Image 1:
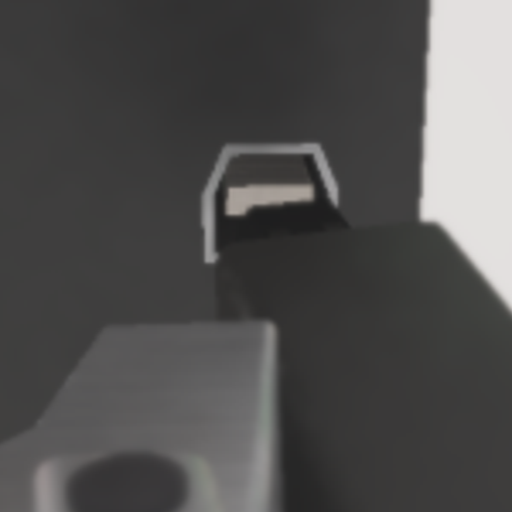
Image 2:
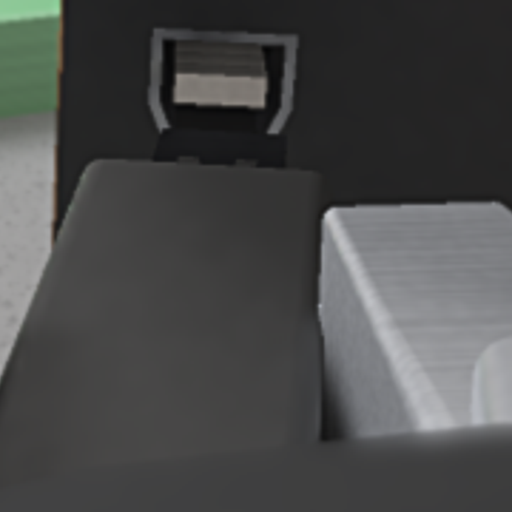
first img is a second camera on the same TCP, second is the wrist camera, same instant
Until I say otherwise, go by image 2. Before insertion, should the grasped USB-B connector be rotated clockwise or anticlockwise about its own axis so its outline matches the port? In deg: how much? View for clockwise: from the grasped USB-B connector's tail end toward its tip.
clockwise, 3°
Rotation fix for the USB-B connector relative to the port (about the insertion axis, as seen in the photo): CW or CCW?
CW
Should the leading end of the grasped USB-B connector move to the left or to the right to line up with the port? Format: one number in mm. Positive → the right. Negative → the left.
0
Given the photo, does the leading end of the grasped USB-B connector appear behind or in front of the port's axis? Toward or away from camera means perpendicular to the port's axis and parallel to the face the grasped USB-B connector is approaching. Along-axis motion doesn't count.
behind
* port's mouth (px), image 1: [271, 203]
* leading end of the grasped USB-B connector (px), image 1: [289, 250]
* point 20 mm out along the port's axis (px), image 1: [301, 318]
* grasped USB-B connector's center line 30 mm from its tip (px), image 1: [419, 476]
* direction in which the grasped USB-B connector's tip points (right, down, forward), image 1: [-0.24, -0.35, 0.90]
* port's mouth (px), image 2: [220, 94]
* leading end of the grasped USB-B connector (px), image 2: [223, 182]
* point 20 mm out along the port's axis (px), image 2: [230, 212]
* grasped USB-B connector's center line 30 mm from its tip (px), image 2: [170, 425]
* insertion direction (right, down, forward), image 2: [0.09, -0.35, 0.93]
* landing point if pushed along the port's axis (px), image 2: [218, 112]
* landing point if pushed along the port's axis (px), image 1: [272, 186]
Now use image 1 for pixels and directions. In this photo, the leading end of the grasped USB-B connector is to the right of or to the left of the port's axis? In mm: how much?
0 mm
